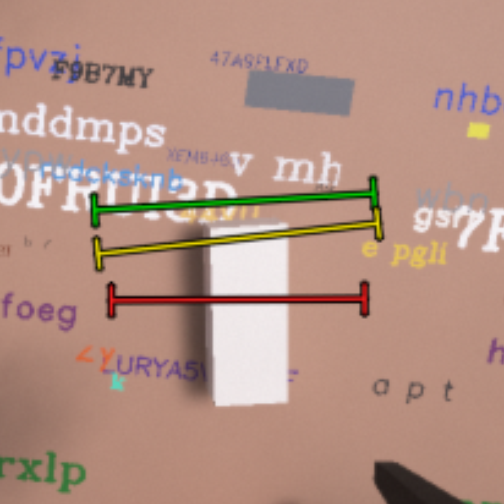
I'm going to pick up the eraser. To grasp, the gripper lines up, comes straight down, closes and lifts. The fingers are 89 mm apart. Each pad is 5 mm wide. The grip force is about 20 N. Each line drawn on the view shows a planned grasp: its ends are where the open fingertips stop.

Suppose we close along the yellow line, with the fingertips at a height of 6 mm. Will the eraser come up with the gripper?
Yes
